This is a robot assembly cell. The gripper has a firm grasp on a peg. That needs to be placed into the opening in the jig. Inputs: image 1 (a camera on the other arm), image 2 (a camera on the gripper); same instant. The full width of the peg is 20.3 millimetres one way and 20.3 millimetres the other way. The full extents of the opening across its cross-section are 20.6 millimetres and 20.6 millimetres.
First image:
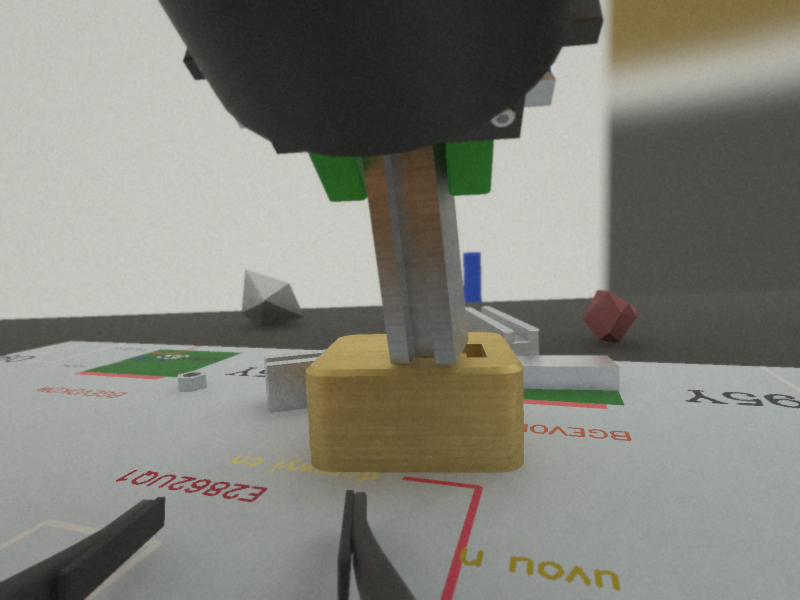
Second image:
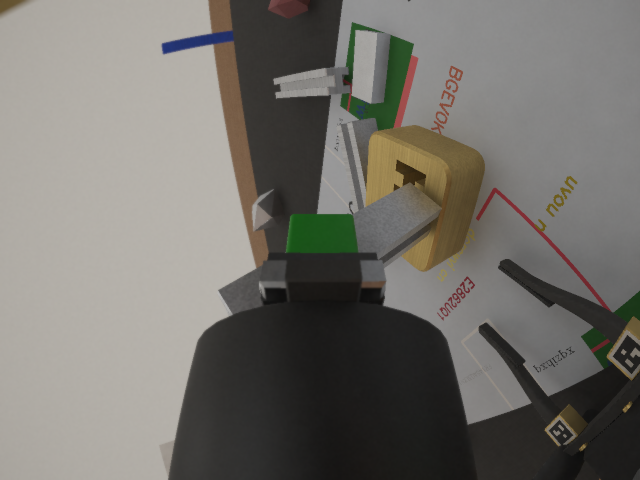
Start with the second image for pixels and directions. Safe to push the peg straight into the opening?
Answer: Not yet. Tilt the peg's tail end 8° up in the image and 2° away from the camera, pivoting on its leading end. Twist it 14° counterclockwise, as seen from its tail end. Shift the peg 13 mm up in the image and 4 mm away from the camera. Then slide it straight in.
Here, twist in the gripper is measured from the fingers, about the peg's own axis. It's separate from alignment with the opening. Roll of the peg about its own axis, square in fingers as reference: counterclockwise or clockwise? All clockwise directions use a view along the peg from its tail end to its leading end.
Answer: clockwise
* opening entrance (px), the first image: x=453, y=350
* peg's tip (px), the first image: x=431, y=353
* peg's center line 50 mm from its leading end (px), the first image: x=412, y=193
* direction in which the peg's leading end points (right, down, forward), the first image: [0.13, 0.97, 0.22]
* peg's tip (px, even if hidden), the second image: x=420, y=208
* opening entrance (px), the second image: x=408, y=185
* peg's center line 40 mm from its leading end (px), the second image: x=362, y=246
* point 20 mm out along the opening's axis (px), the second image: x=378, y=195
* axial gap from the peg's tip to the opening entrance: 2 mm
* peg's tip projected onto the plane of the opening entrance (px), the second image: x=422, y=207
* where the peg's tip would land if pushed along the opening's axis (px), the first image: x=431, y=359
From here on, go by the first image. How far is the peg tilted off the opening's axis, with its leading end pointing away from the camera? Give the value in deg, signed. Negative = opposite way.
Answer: +7
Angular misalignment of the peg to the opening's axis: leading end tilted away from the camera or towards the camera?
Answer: away
